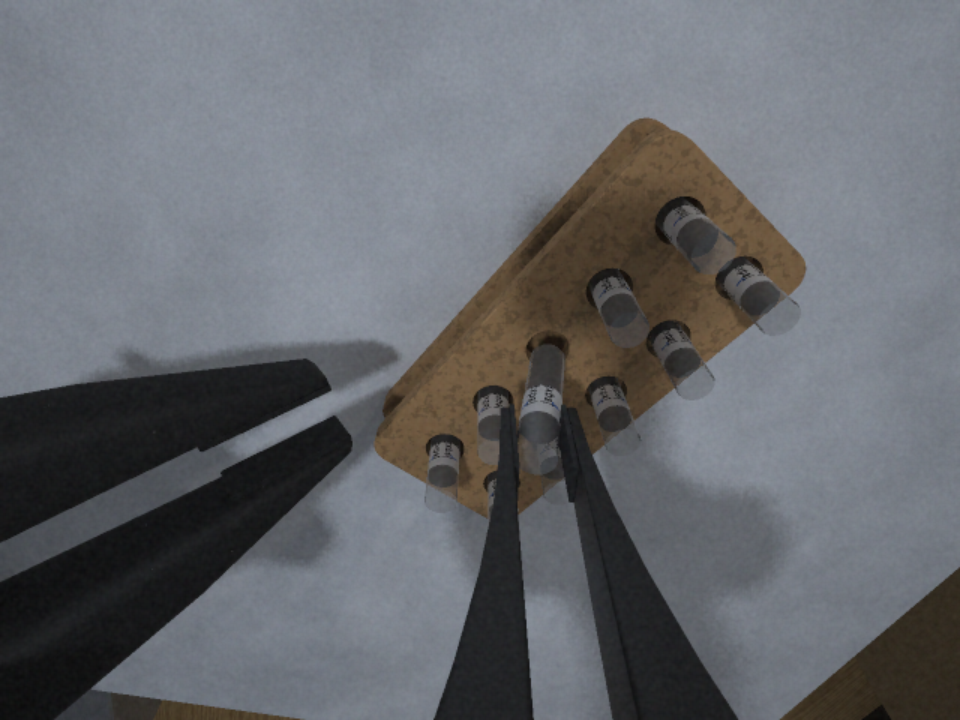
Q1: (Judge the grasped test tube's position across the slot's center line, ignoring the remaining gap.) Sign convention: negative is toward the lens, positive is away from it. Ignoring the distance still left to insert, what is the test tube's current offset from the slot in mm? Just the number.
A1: -1.6
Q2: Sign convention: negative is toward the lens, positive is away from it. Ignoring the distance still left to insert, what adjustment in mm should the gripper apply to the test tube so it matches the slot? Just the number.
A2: 1.6
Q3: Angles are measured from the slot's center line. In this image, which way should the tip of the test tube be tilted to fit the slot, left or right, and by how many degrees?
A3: Left, 10 degrees
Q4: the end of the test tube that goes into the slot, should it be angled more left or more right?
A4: left
